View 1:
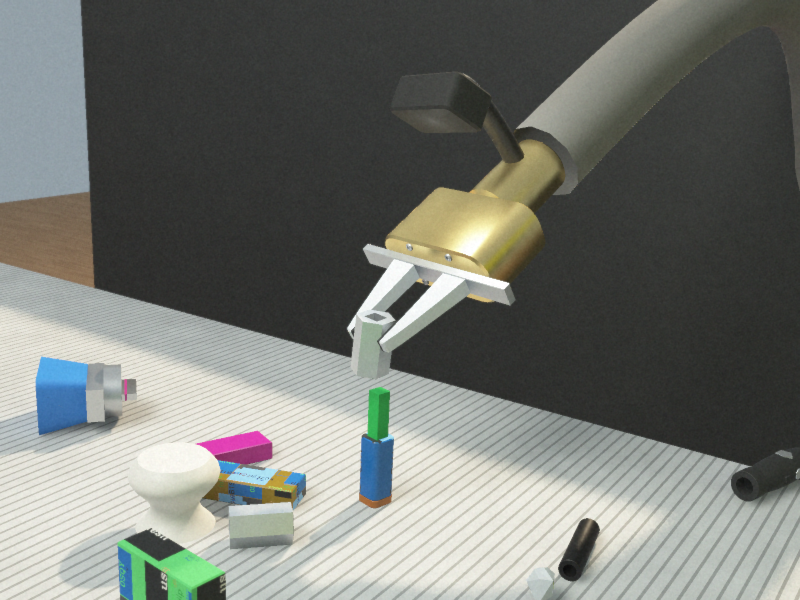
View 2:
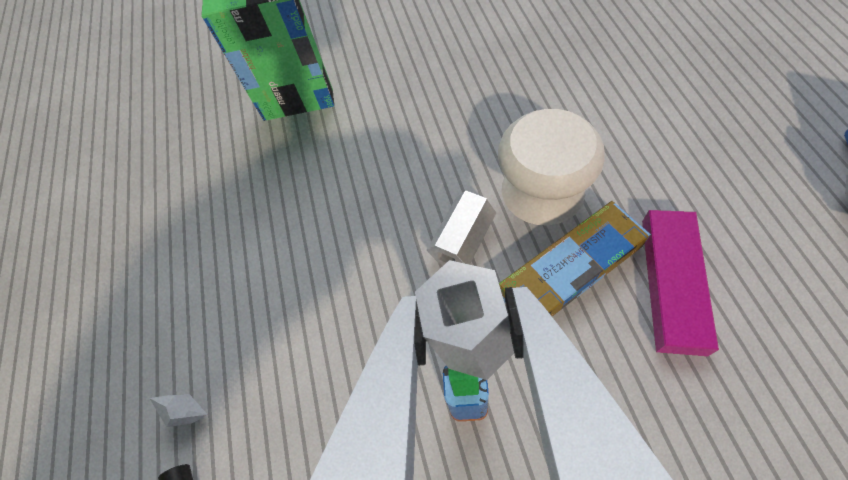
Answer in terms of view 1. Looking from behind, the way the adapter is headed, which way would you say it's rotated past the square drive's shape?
Counterclockwise.

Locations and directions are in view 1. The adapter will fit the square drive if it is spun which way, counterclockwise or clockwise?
clockwise

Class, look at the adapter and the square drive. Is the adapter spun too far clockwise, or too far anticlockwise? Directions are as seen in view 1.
anticlockwise

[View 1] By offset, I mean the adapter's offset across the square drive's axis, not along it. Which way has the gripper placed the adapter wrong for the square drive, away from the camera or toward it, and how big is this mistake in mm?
Away from the camera, 1.3 mm.

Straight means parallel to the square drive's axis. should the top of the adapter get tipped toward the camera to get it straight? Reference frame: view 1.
no

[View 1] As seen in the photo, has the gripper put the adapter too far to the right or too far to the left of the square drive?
It has put it too far to the left.

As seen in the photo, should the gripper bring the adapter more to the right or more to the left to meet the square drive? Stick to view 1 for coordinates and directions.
It should bring it more to the right.

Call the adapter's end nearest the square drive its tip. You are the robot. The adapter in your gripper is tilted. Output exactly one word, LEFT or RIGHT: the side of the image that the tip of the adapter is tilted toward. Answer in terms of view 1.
LEFT

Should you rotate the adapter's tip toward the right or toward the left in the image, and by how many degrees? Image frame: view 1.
Toward the right, 4°
